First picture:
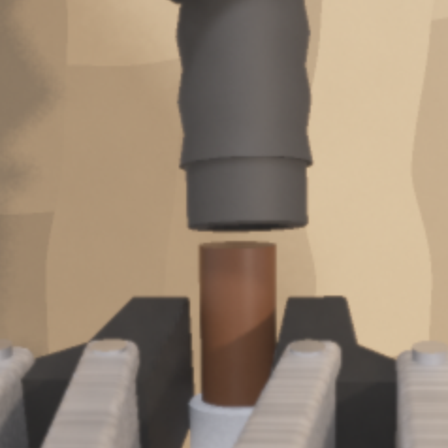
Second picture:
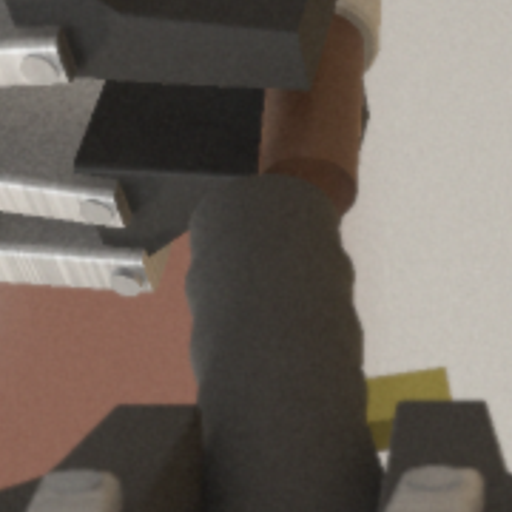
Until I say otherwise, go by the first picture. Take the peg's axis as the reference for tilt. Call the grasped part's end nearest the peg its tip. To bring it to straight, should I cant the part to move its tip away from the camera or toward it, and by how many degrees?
Tip away from the camera, 9°
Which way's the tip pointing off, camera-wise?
Toward the camera.
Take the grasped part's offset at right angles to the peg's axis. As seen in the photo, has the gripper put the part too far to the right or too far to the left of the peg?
It has put it too far to the right.
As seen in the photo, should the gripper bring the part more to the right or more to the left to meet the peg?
It should bring it more to the left.
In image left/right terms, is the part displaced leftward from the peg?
No
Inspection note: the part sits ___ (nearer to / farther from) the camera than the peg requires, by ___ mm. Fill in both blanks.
Nearer to, 5.6 mm
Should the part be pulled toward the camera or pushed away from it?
pushed
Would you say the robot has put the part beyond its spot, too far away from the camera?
No
